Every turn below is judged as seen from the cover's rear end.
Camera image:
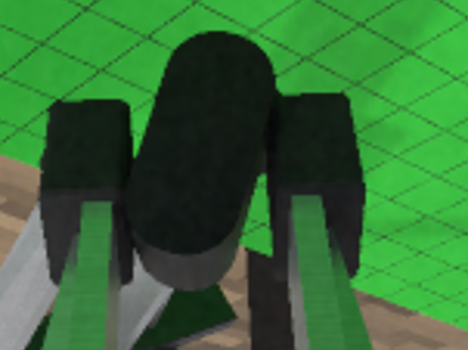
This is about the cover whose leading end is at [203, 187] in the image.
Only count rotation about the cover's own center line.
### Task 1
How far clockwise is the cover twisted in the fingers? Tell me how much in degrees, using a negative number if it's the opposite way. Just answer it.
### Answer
18
